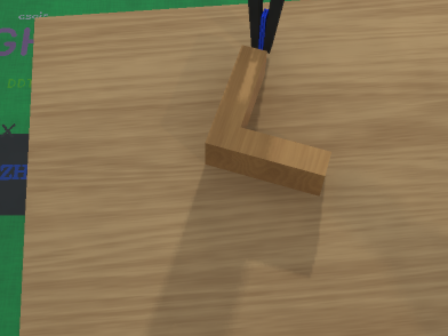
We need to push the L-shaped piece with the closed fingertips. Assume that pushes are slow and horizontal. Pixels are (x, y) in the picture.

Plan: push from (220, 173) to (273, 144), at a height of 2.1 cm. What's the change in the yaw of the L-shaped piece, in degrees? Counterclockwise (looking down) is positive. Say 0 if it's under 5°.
15
